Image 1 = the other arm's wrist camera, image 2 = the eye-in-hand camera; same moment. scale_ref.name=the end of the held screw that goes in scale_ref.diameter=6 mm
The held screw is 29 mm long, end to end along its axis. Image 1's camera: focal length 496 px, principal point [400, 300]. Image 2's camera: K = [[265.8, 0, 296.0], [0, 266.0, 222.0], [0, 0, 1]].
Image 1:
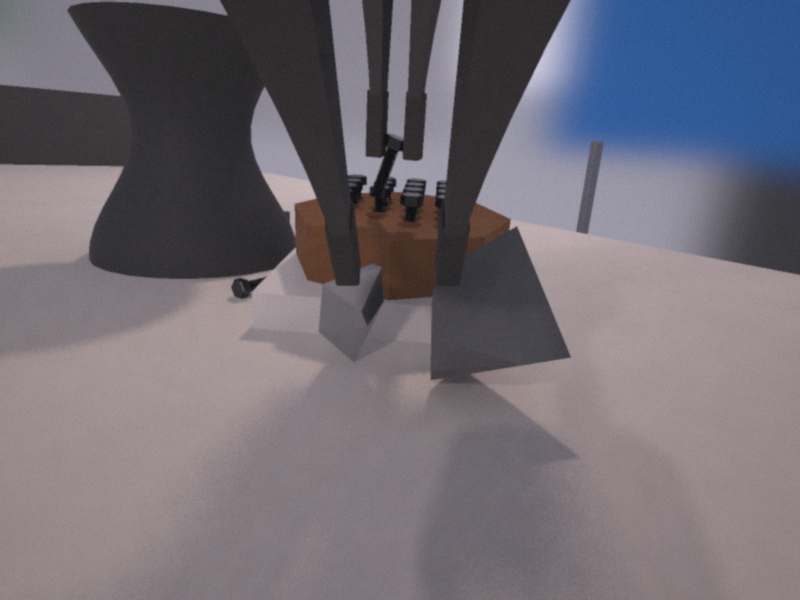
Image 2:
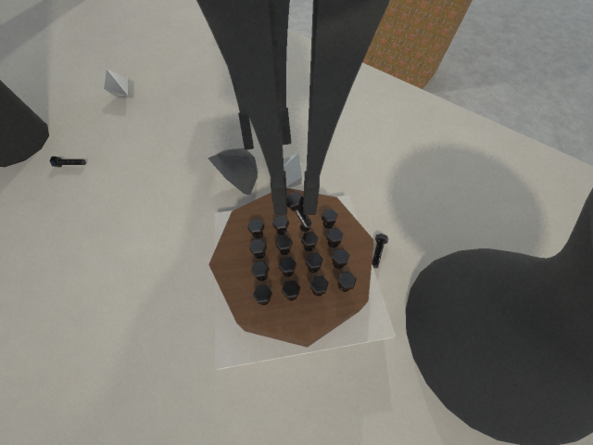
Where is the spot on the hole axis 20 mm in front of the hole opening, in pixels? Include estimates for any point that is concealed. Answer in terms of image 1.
[377, 174]
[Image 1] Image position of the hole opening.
[376, 217]
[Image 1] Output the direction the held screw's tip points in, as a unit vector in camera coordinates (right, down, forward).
[-0.35, 0.83, 0.44]
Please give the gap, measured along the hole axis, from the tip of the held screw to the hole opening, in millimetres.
9.4 mm
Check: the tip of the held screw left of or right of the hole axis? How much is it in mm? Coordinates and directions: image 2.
right, 1.5 mm
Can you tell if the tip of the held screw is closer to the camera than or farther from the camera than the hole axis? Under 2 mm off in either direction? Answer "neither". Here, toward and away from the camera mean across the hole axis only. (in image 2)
closer
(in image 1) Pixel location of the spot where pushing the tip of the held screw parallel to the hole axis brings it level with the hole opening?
[375, 215]
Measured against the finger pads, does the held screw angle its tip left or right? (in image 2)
right
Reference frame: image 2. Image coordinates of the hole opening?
[305, 227]
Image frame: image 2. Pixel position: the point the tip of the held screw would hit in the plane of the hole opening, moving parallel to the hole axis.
[307, 231]
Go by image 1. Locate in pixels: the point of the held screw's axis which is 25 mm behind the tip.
[394, 144]
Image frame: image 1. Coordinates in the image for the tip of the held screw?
[376, 196]
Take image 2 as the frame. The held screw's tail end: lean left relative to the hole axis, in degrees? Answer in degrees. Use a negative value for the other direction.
18.3
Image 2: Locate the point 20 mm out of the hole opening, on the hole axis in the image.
[305, 211]
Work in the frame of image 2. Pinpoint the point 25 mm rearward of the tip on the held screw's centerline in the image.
[295, 202]
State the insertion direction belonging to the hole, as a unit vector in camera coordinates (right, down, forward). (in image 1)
[-0.05, 0.92, 0.38]
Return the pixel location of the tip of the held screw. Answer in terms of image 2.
[307, 224]
